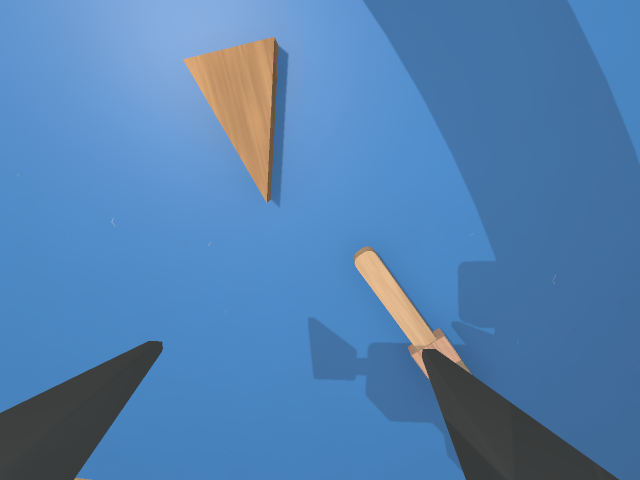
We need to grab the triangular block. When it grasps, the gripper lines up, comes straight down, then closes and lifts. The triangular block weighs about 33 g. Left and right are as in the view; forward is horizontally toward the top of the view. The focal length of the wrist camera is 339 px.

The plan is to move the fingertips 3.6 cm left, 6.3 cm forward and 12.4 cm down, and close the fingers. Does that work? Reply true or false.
true

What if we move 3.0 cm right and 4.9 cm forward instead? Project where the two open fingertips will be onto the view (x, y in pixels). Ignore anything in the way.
[228, 224] and [518, 230]

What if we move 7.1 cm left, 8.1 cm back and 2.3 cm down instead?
[69, 454] and [261, 461]
